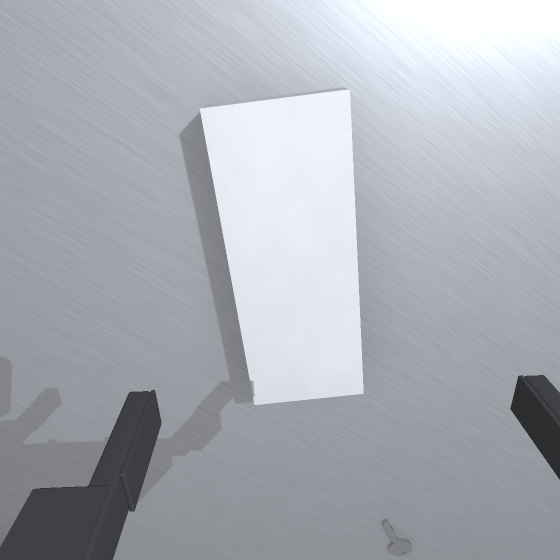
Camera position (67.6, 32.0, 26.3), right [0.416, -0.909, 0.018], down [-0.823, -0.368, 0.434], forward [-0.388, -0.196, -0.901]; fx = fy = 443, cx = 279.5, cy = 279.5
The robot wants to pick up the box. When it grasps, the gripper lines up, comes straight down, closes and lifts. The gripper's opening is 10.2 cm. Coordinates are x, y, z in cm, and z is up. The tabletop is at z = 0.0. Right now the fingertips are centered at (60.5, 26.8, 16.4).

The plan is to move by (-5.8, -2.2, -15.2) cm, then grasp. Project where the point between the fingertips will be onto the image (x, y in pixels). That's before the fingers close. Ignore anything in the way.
(294, 316)

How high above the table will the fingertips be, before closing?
1.2 cm

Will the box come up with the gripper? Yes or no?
Yes

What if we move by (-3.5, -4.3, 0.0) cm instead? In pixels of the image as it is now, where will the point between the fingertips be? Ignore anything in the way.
(400, 512)

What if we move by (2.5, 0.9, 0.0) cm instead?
(352, 318)

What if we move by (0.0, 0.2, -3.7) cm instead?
(318, 328)

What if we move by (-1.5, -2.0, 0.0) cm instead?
(370, 453)

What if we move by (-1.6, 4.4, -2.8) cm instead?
(187, 337)

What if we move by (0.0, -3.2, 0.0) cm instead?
(428, 433)

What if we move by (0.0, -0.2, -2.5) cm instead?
(331, 350)

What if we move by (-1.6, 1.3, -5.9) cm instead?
(272, 320)
